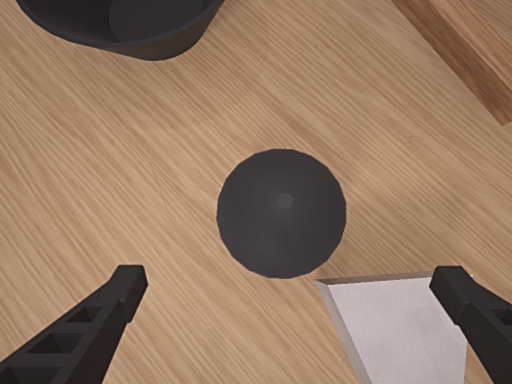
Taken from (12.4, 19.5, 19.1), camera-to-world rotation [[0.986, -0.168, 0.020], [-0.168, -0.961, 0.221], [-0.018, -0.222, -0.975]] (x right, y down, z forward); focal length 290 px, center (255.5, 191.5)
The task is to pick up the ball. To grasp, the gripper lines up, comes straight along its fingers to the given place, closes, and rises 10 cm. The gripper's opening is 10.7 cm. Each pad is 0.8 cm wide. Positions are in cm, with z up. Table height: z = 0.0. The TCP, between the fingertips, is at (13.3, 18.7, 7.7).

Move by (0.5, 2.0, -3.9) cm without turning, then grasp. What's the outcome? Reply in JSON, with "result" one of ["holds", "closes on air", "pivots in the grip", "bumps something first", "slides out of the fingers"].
{"result": "holds"}

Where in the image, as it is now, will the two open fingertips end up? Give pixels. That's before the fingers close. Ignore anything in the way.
(181, 231) and (385, 231)

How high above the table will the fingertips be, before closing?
3.8 cm

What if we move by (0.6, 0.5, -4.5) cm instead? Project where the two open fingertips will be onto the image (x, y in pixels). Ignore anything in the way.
(189, 259) and (391, 259)

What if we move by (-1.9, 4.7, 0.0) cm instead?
(91, 168) and (351, 167)

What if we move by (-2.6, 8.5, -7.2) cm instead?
(138, 148) and (294, 147)
